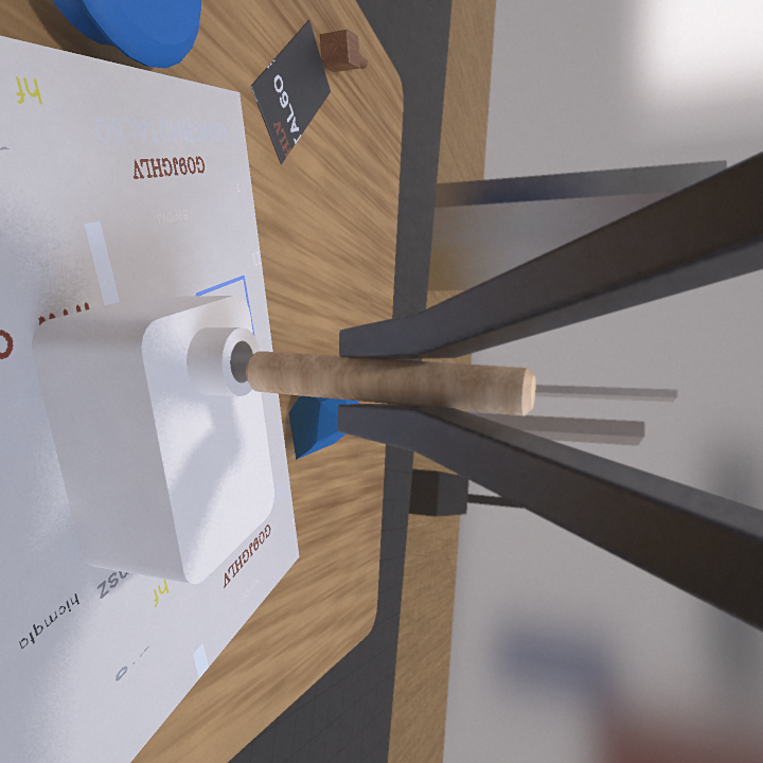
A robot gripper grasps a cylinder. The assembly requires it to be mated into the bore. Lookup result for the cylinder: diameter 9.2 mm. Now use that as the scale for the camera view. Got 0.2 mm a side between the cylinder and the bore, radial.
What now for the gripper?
Tilt the cylinder's back end 2° toward the top of the picture, pivoting on its tip. Move the cylinder 2.0 mm toward the top of the picture and 0.7 mm toward the viewer. Then push it straight in.

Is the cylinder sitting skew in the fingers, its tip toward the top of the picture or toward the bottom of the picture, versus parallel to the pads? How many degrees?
up, 3°

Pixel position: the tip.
(254, 370)

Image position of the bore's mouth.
(242, 361)

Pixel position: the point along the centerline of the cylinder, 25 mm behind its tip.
(355, 378)

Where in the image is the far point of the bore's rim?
(253, 362)

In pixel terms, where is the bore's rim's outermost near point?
(230, 361)

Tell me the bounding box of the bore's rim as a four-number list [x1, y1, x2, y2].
[230, 340, 253, 382]

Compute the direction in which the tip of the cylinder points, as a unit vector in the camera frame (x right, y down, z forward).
[-0.93, -0.07, 0.36]

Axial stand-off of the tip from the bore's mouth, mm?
2.7 mm

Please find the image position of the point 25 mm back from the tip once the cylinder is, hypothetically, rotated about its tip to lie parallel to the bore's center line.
(356, 374)

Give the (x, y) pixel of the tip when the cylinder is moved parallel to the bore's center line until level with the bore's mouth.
(243, 370)
